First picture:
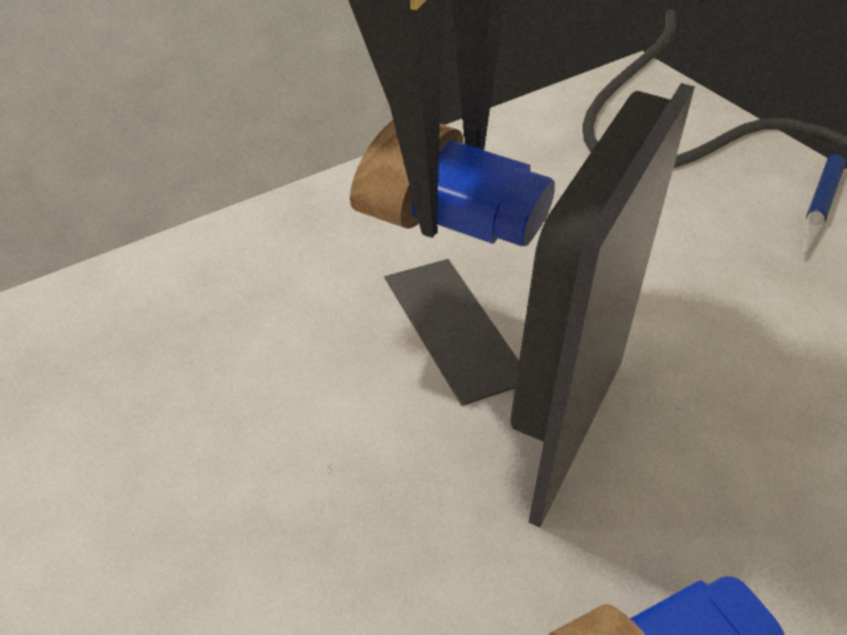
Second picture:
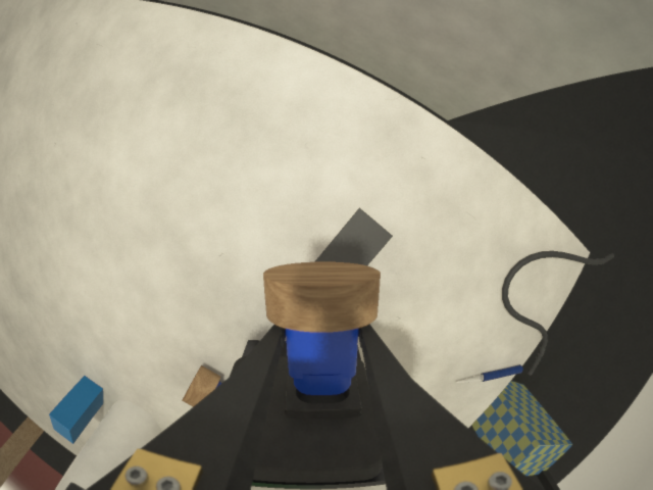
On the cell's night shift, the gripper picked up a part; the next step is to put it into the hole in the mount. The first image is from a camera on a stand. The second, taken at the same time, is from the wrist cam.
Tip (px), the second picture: [322, 383]
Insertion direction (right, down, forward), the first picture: [0.89, 0.34, -0.31]

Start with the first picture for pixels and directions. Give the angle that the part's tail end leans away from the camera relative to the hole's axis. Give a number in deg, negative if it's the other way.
0
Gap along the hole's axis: 12 mm
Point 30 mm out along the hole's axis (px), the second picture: [322, 351]
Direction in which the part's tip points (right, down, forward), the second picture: [0.00, 0.97, 0.25]
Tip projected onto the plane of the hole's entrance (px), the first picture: [570, 223]

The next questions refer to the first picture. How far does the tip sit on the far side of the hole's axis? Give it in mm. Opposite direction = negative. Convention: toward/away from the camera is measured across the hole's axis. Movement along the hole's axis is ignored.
-4

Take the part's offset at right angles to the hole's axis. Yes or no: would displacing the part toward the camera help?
No
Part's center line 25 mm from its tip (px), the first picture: [478, 192]
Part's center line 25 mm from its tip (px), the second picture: [322, 347]
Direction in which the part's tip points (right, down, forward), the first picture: [0.89, 0.34, -0.31]
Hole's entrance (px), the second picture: [322, 391]
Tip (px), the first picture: [539, 213]

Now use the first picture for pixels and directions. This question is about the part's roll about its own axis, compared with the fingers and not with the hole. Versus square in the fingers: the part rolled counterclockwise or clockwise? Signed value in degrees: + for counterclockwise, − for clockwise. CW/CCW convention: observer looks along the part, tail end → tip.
1
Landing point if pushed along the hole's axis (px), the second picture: [322, 397]
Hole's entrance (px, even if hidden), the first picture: [568, 235]
